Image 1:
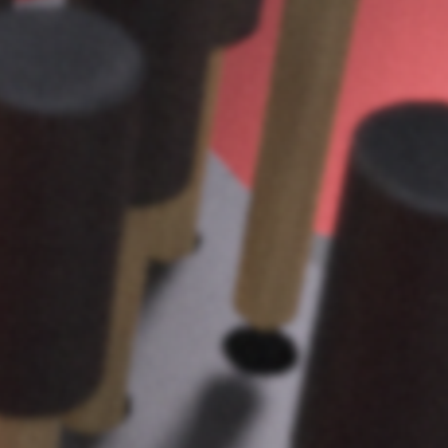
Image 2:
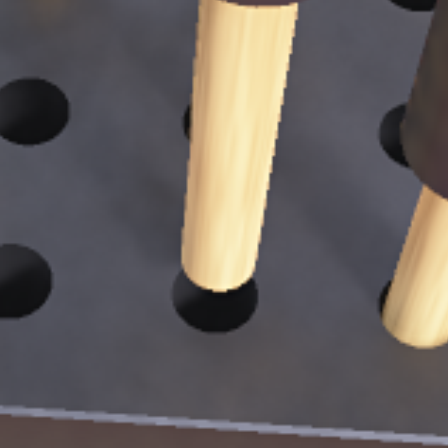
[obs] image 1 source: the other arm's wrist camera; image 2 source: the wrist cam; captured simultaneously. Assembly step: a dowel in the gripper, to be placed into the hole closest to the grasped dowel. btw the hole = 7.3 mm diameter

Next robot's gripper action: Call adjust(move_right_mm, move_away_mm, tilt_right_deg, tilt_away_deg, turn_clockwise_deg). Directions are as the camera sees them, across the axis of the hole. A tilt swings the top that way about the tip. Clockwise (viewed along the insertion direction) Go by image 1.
adjust(0.3, 0.4, 0, 0, 0)
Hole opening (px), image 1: [260, 350]
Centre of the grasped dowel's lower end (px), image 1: [265, 305]
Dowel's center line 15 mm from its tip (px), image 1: [290, 167]
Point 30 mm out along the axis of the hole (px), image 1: [312, 70]
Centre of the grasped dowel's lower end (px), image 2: [218, 258]
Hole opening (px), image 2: [214, 294]
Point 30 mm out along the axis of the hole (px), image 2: [241, 84]
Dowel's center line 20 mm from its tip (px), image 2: [235, 117]
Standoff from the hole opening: 5.4 mm
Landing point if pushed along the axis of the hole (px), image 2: [214, 289]
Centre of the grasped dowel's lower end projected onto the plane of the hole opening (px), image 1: [256, 352]
